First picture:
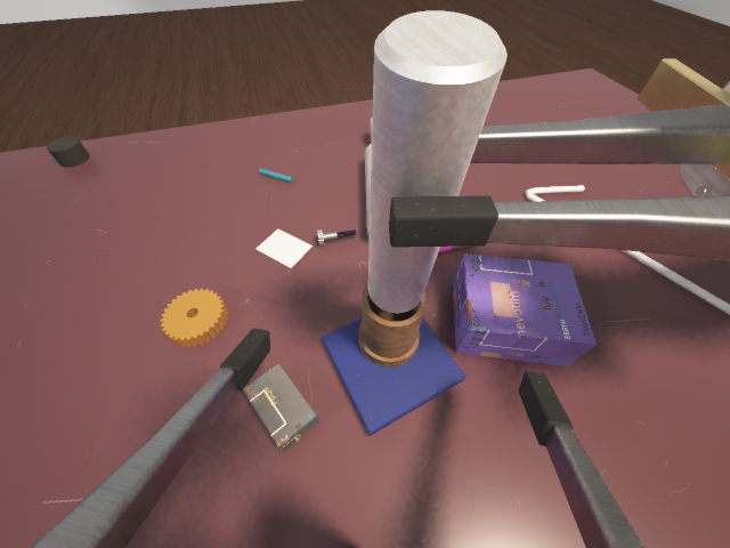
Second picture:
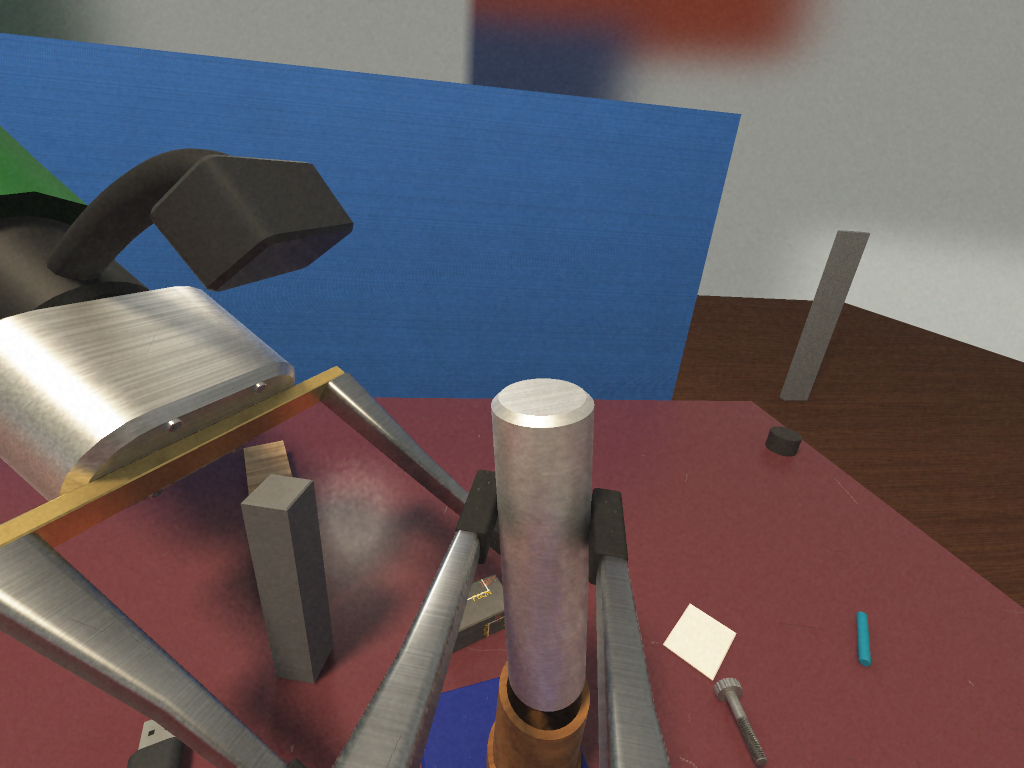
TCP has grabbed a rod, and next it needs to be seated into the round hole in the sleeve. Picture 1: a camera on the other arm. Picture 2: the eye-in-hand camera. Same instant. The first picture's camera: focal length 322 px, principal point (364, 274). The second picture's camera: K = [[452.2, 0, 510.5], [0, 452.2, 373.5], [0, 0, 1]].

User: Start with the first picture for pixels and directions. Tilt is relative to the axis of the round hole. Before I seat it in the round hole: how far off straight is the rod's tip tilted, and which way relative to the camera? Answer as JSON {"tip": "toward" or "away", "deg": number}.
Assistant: {"tip": "away", "deg": 7}

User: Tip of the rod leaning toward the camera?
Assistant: No

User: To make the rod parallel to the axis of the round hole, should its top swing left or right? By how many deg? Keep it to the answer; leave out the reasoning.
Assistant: left, 1 degree
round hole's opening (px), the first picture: (394, 297)
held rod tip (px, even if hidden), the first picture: (395, 289)
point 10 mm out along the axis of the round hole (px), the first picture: (395, 286)
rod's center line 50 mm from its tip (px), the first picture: (407, 221)
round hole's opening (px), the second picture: (544, 688)
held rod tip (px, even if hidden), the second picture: (546, 674)
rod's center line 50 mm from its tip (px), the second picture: (544, 562)
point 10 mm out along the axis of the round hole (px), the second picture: (547, 669)
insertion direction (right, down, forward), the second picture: [-0.07, 0.91, 0.40]
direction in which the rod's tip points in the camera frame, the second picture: [0.04, 0.92, 0.38]
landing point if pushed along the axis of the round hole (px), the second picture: (544, 688)
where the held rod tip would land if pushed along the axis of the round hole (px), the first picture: (394, 298)

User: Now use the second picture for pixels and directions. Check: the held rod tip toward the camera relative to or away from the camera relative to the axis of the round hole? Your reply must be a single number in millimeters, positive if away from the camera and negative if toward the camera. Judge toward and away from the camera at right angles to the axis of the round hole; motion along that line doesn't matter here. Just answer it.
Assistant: -0.1
